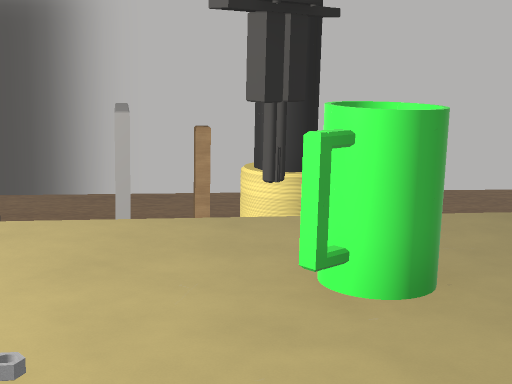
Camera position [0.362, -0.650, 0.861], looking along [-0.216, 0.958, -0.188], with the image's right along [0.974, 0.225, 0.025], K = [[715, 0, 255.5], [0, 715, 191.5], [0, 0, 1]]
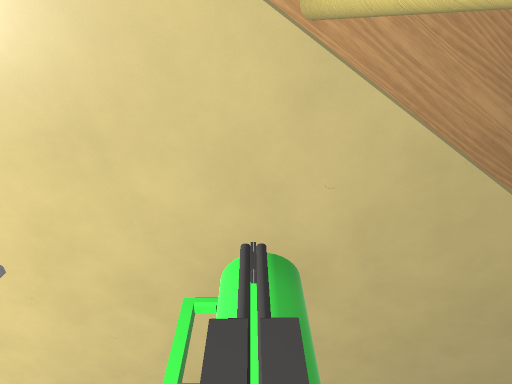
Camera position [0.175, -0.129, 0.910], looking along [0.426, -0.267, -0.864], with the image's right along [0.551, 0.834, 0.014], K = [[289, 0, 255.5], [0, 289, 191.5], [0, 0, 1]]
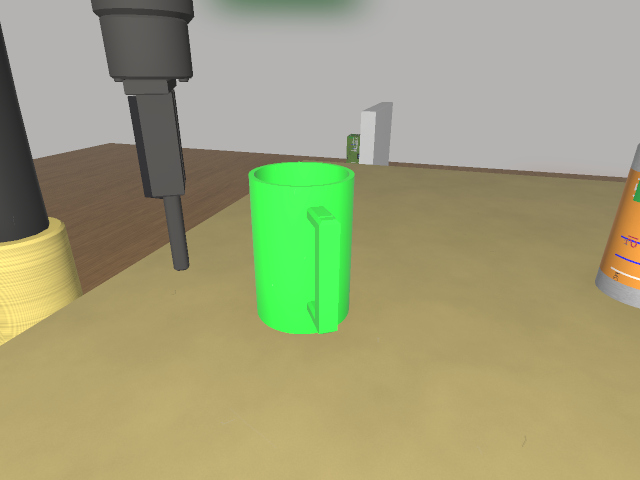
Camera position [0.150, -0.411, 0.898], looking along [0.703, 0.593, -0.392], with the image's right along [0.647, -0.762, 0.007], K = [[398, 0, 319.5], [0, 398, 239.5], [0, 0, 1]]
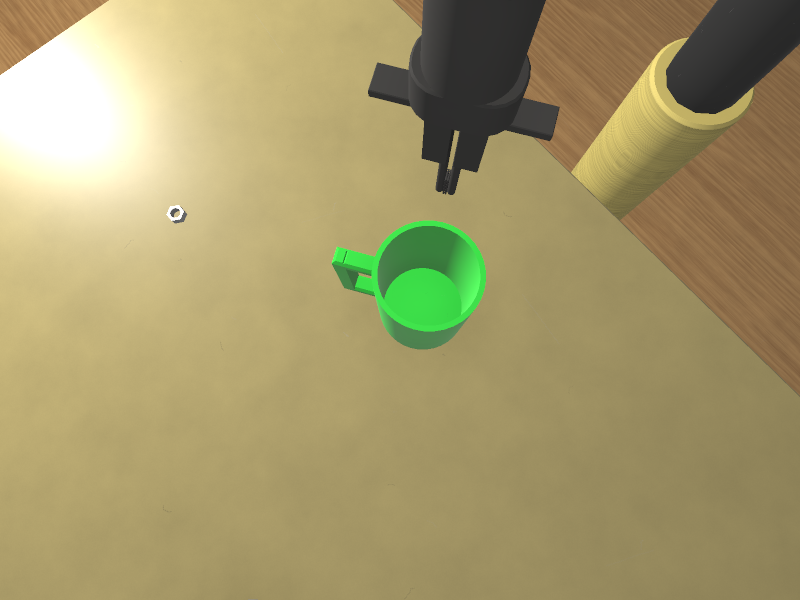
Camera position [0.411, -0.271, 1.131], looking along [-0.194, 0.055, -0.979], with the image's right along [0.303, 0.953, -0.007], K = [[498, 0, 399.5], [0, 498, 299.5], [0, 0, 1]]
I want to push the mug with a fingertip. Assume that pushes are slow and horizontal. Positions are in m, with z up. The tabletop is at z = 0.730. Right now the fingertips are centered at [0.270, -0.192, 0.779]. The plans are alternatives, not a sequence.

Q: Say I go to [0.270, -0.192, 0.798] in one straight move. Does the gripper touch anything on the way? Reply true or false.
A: false

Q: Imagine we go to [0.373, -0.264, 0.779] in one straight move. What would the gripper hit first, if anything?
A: The mug

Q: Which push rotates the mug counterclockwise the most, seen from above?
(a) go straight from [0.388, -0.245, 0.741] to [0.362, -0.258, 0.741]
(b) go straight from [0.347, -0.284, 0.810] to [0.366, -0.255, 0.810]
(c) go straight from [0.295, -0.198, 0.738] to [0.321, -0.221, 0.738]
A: (b)

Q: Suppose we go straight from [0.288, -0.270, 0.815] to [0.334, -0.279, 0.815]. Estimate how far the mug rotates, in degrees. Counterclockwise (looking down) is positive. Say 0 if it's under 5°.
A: 31

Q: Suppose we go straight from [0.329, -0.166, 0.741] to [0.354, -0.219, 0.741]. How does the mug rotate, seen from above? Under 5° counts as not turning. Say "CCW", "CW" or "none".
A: CW

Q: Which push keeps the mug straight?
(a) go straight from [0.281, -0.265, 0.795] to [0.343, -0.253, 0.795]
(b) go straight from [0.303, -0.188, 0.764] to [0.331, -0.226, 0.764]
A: (b)

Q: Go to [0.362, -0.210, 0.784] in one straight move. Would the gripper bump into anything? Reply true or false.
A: true
